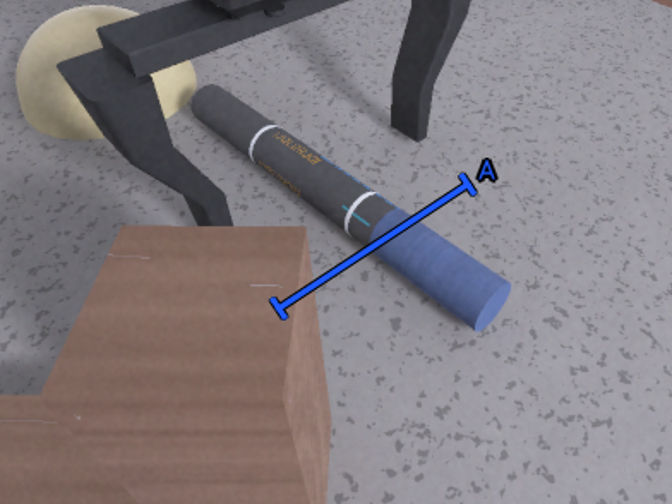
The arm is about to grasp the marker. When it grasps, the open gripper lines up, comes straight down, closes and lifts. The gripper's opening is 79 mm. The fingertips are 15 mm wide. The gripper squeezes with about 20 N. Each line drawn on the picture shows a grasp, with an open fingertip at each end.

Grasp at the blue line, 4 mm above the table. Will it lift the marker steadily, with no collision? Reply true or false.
true
